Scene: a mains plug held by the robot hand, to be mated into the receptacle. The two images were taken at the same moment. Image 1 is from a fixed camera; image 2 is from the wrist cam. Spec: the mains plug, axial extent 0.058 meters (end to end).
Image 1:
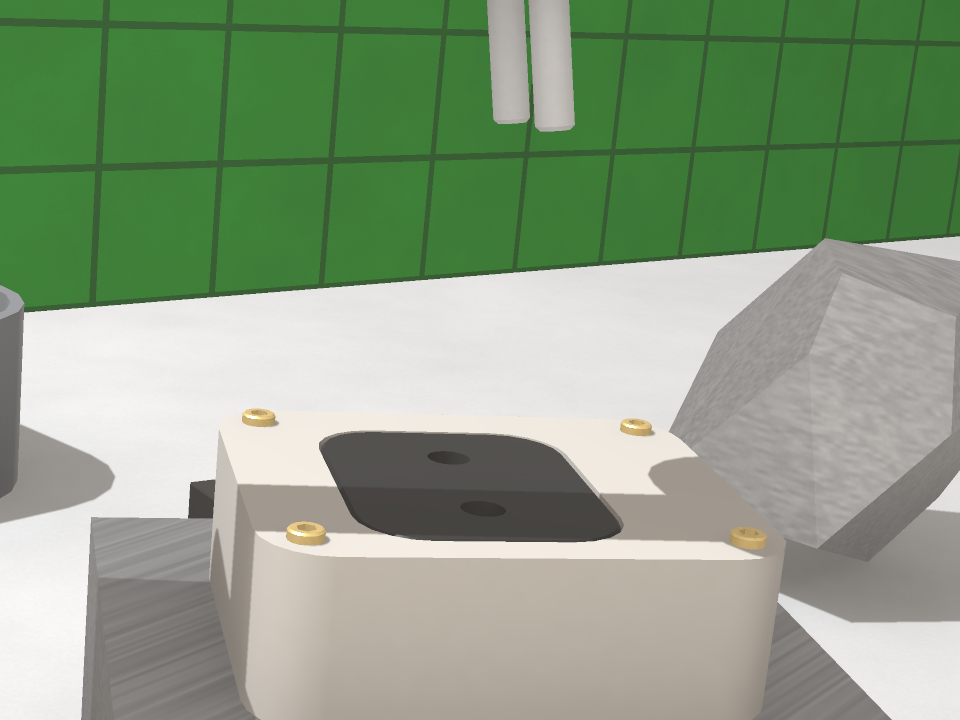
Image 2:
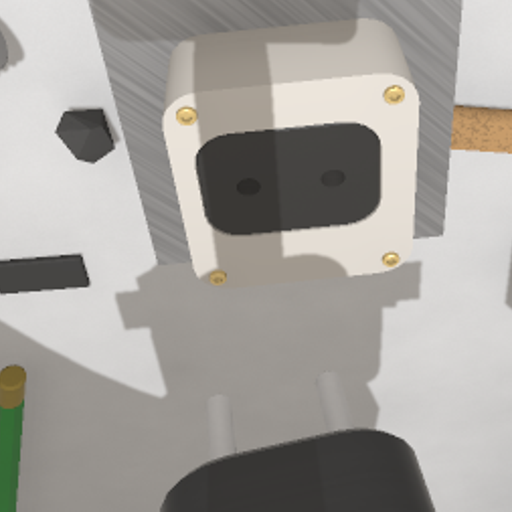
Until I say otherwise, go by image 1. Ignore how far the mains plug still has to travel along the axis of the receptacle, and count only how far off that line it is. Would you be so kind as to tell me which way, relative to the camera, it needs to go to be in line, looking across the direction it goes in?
Away from the camera
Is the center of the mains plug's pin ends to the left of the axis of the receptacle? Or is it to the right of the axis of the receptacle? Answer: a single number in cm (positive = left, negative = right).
-0.36
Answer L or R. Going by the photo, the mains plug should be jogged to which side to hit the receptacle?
L
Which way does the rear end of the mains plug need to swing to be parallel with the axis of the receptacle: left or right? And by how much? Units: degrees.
right, 9°
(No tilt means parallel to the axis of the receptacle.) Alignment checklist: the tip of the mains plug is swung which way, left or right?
right
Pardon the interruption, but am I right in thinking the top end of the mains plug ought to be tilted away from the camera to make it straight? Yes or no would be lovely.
No
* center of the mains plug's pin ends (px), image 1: (532, 126)
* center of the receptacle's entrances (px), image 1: (465, 482)
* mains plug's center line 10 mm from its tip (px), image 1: (528, 37)
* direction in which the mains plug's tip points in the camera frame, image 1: [0.06, 0.98, 0.18]
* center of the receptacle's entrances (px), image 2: (290, 182)
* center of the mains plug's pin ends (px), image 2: (272, 389)
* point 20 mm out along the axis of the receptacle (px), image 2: (299, 256)
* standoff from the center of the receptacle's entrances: 4.53 cm
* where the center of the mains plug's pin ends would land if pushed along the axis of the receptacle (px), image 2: (260, 191)
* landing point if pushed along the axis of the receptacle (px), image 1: (493, 501)
